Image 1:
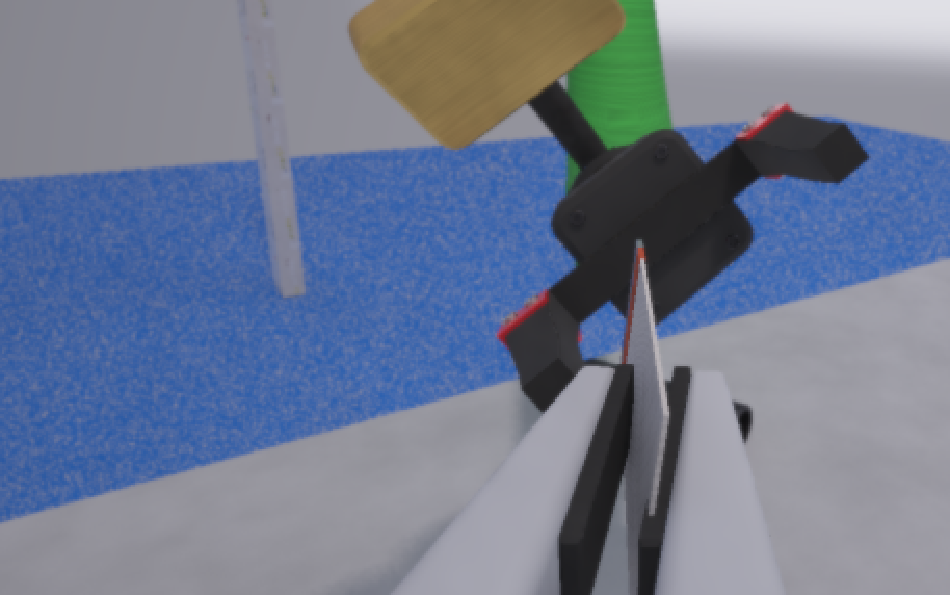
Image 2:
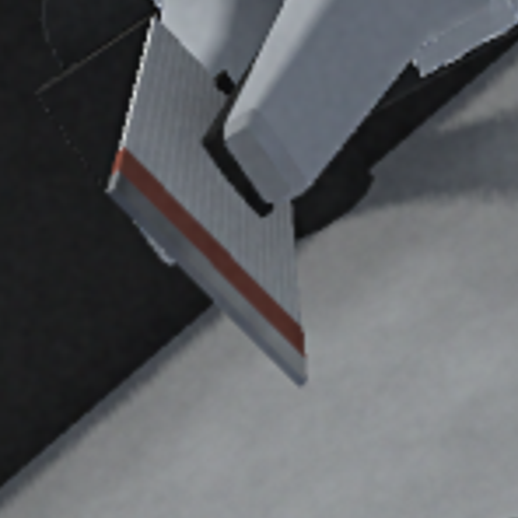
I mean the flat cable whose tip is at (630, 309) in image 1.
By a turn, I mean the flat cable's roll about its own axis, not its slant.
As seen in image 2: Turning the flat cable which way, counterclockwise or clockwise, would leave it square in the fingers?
Clockwise

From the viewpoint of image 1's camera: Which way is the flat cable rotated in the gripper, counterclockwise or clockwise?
Clockwise

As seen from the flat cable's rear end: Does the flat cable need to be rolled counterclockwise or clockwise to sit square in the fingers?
Counterclockwise

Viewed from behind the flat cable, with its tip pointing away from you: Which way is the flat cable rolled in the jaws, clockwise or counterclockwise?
Clockwise
